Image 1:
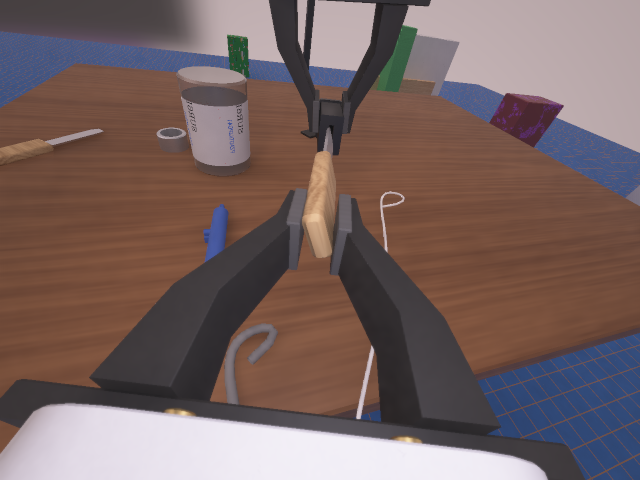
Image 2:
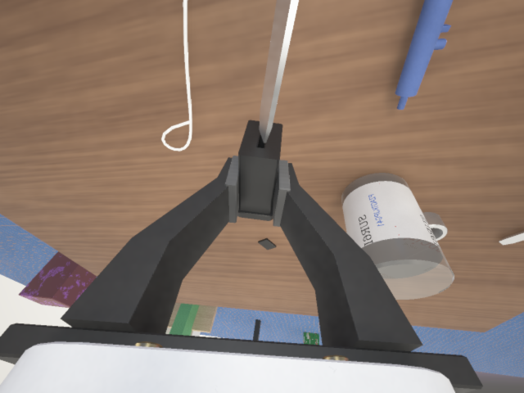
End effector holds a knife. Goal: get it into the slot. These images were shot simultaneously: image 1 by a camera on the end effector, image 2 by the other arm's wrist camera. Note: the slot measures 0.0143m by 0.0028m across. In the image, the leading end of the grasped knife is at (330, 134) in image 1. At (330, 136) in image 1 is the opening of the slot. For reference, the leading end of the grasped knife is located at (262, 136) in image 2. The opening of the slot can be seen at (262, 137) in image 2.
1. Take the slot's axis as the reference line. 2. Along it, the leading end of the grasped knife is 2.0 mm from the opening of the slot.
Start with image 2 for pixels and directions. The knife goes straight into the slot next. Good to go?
Not yet. Swing the knife's rear end 5° to the left, pivoting on its tip. Turn it 18° clockwise, as seen from its rear end. Shift the knife 0.20 cm further from the camera. Then guide it straight in.

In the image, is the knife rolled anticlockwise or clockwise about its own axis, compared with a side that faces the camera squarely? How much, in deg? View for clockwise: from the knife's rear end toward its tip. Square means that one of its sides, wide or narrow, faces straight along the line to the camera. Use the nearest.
Anticlockwise, 18°

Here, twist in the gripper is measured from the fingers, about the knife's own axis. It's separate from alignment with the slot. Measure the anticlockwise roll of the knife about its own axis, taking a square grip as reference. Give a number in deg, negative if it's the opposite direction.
18

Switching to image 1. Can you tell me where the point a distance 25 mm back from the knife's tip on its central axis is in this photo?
(328, 147)

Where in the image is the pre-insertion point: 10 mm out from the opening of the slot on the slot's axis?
(330, 141)

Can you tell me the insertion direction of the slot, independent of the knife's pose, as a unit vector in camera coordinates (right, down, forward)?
[-0.01, -0.66, 0.75]

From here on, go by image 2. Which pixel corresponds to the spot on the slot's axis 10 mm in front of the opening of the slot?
(264, 115)

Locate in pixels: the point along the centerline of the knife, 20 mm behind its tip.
(271, 86)

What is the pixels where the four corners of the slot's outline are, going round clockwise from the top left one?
(261, 128), (267, 129), (264, 147), (257, 146)

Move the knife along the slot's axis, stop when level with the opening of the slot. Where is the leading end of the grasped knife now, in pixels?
(262, 140)

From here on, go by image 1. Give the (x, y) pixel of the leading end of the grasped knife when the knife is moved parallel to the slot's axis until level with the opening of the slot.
(330, 133)

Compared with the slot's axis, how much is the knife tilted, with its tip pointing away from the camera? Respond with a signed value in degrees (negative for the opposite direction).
1
